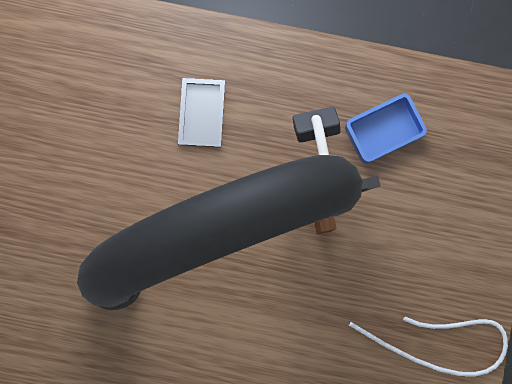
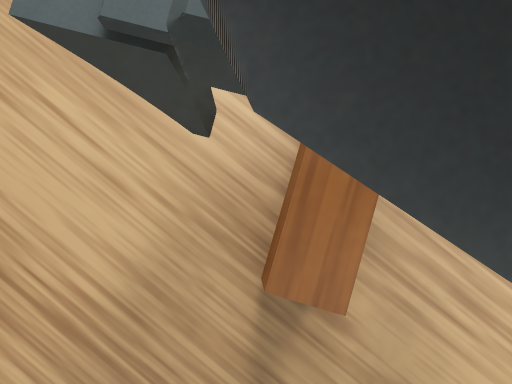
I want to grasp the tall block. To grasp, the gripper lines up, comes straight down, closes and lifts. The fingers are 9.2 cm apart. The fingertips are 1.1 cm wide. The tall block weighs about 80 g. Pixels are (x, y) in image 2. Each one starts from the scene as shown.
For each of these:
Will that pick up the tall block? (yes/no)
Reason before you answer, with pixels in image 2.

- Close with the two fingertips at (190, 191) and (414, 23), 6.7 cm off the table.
Way in: clear.
The fingers overlap it by 2.4 cm from their tips.
They meet a corner or a slope.
That's too steep for friction to hold.
Answer: no

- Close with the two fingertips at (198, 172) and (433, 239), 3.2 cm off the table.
Way in: clear.
The fingers overlap it by 5.9 cm from their tips.
Width at the pads: 2.2 cm
Once gripped, the pads press on it head-on.
Weight: about 80 g
Center of mass: (318, 207), 0.2 cm horizontally from the middle of where it's gripped
The pads can hold that.
Answer: yes

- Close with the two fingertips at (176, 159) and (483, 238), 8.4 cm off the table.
Way in: clear.
The fingers overlap it by 0.7 cm from their tips.
Width at the pads: 2.2 cm
Once gripped, the pads press on it head-on.
Weight: about 80 g
Center of mass: (318, 207), 0.1 cm horizontally from the middle of where it's gripped
The pads can hold that.
Answer: yes

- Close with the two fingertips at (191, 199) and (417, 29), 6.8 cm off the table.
Way in: clear.
The fingers overlap it by 2.3 cm from their tips.
They meet a corner or a slope.
That's too steep for friction to hold.
Answer: no
